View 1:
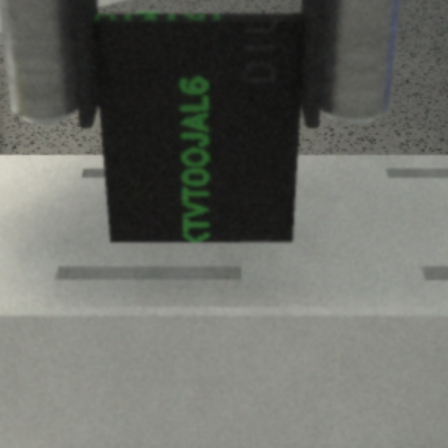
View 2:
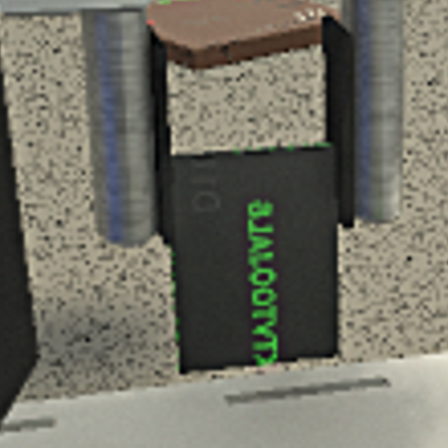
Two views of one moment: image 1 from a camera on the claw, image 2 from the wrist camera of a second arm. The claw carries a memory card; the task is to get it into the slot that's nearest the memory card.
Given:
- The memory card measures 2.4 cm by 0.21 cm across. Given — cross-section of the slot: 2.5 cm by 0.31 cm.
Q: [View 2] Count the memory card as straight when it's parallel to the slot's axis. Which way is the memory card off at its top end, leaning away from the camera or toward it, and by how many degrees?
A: Away from the camera, 5°
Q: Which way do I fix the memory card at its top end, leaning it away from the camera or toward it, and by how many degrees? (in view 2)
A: Toward the camera, 5°
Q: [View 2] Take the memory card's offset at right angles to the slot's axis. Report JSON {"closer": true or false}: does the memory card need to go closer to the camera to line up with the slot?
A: {"closer": false}
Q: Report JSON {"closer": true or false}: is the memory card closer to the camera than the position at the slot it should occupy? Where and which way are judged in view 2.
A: {"closer": true}
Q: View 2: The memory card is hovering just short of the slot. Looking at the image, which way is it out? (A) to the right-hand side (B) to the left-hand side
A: B
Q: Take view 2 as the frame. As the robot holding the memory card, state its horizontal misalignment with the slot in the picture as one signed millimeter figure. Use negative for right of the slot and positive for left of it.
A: +6.9 mm
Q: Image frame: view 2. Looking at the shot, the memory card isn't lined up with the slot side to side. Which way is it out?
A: Left
